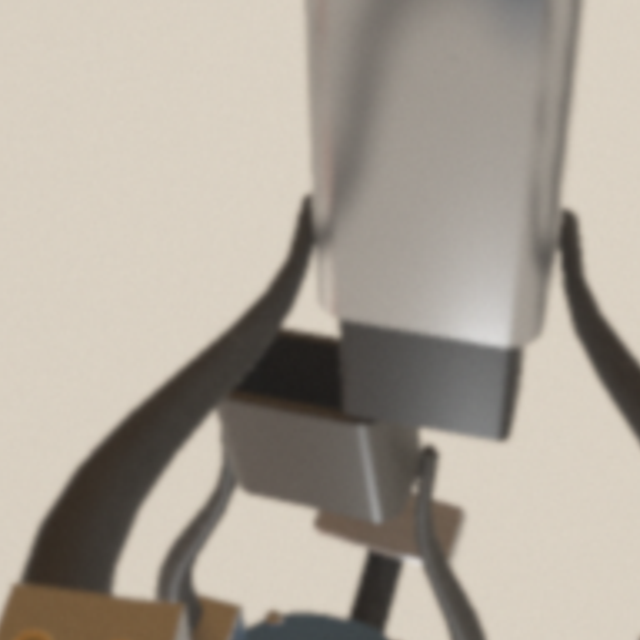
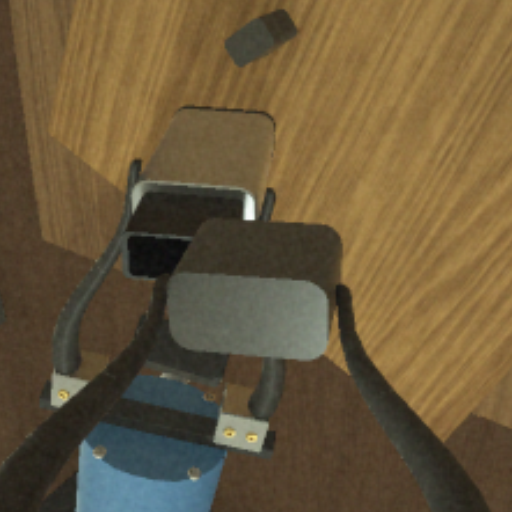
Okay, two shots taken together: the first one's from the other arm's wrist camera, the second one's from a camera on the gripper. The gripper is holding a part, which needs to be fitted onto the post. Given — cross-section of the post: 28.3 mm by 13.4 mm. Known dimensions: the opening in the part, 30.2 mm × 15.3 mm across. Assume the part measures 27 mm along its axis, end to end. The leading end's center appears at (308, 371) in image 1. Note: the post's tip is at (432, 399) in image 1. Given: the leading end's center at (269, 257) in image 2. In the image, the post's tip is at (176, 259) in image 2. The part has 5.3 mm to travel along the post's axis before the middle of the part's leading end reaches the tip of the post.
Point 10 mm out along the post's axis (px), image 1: (430, 438)
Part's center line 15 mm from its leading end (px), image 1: (320, 428)
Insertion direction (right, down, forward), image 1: [0.03, -0.75, -0.66]
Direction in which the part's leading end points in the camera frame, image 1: [-0.07, -0.76, -0.64]
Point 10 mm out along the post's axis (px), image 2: (169, 279)
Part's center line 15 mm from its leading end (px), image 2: (257, 289)
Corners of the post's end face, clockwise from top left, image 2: (120, 231), (234, 240), (232, 288), (122, 277)
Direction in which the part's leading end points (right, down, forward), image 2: [0.21, -0.54, 0.82]
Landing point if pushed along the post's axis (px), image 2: (271, 247)
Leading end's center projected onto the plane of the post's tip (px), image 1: (307, 350)

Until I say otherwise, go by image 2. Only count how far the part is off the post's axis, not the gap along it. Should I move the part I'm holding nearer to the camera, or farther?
I should move it farther.

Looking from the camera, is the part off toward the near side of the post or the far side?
Near side

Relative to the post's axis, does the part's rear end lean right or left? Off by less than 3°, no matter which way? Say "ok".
Left

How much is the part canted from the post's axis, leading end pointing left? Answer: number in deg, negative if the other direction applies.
-5.8

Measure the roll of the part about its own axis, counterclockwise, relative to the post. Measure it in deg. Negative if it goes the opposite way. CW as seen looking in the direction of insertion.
5.2

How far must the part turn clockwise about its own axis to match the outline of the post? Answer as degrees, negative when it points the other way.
5.2

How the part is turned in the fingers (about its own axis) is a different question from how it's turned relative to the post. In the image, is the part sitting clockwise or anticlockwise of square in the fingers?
anticlockwise
